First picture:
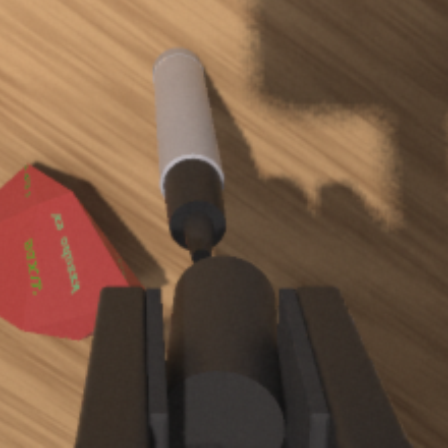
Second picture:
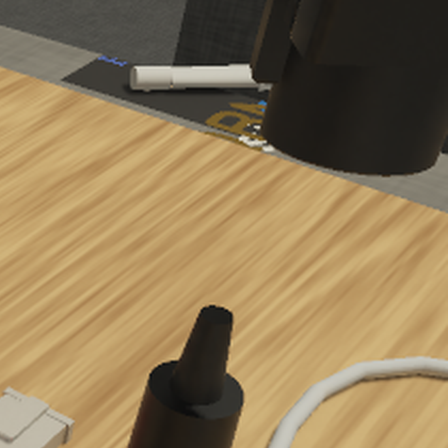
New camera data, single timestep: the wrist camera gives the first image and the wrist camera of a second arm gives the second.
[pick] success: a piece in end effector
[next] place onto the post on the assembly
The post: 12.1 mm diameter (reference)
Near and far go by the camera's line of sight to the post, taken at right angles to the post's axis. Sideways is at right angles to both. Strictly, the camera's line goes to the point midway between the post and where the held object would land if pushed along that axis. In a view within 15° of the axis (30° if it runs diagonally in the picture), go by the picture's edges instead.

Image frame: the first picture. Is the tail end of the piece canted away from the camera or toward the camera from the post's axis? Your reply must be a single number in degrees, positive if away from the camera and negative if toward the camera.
-3
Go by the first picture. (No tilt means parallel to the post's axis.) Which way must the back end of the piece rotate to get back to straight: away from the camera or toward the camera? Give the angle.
Away from the camera, 3°
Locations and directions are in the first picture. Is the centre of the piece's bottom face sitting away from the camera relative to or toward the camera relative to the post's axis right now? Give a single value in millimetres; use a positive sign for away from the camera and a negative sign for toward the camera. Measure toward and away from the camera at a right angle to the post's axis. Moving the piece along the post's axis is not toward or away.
-6.4
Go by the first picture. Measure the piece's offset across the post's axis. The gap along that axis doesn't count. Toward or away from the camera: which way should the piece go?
Away from the camera
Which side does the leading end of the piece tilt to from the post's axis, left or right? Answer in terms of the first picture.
Right
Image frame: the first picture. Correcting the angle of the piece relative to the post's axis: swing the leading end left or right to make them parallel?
Left
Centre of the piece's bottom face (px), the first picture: (224, 300)
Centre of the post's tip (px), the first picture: (201, 258)
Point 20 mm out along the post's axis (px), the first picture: (210, 328)
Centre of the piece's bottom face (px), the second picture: (344, 145)
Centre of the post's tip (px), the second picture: (216, 314)
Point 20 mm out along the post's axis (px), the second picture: (262, 155)
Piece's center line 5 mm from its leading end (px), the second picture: (361, 96)
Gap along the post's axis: 22.4 mm
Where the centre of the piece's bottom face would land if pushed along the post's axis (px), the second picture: (283, 328)
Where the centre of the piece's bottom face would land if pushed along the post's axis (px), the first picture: (212, 224)
